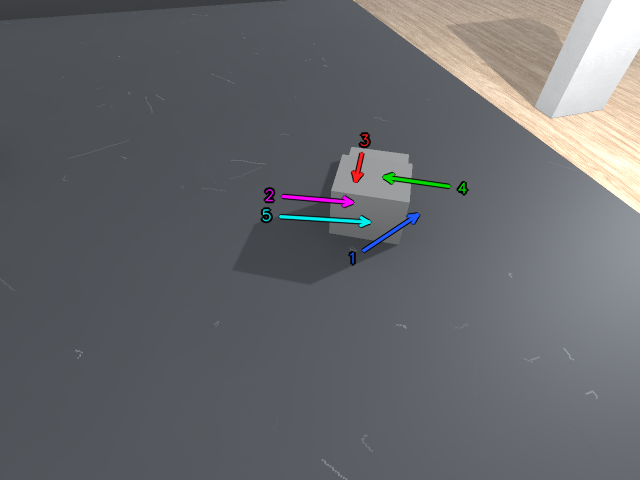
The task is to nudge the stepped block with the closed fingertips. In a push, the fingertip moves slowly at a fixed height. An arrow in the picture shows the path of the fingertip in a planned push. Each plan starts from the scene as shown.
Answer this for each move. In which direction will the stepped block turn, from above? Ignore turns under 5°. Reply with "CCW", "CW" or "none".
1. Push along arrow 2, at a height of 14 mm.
CCW
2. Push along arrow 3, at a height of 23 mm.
CCW
